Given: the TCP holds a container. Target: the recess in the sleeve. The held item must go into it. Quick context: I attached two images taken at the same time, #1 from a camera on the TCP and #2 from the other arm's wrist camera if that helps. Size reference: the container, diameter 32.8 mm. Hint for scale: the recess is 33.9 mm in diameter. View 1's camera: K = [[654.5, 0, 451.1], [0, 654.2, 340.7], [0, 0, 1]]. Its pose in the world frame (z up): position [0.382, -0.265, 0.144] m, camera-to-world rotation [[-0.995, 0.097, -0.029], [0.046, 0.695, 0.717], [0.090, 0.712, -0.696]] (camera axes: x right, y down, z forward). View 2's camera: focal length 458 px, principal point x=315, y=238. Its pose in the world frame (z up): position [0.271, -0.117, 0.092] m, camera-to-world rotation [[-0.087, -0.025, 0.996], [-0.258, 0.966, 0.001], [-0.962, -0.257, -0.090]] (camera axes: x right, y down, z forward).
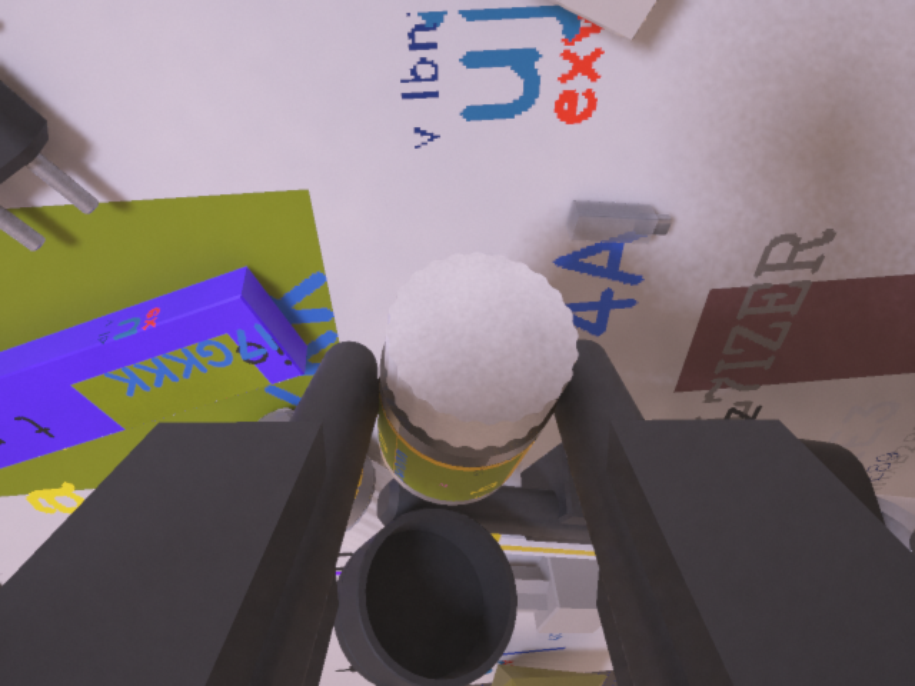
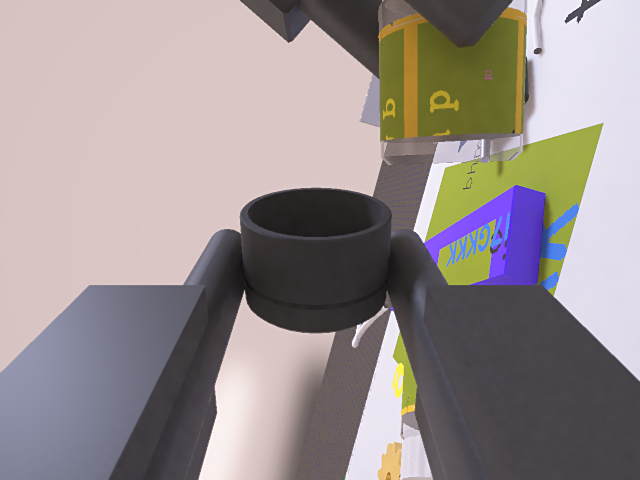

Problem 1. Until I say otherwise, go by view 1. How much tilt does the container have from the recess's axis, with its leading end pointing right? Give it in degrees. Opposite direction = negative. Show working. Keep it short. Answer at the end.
Leading end at x=449, y=435
50 mm back along its center line: x=483, y=333
If it were straight, that would be at x=558, y=332
The difference has a component of 72.1 px left
At about 5.61 px/mm, that's 72.1 / 5.61 = 12.9 mm
Its tail end leans asin(12.9 / 50) = 15° that way, so its leading end points right
Answer: 15
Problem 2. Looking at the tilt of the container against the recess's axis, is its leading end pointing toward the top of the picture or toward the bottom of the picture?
Up
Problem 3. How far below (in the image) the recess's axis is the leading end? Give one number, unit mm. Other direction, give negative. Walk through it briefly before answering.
Leading end at x=449, y=435, recess at x=440, y=593
Gap along the axis ≈ 11.5 mm
Pushed straight in, it lands at x=432, y=451
Its miss has a component of 140.5 px toward the top of the picture
Scale that way ≈ 4.35 px/mm
Offset = 140.5 / 4.35 = 32.3 mm
Answer: -32.3
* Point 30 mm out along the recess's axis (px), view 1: x=498, y=569
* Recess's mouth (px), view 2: x=315, y=209
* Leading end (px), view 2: x=448, y=162
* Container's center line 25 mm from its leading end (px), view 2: x=449, y=55
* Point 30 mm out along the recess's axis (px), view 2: x=315, y=83
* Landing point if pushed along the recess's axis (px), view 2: x=443, y=207
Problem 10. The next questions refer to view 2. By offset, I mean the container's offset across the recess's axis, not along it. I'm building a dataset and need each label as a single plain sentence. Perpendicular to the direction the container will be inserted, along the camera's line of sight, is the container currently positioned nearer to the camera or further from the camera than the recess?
It is positioned further from the camera.
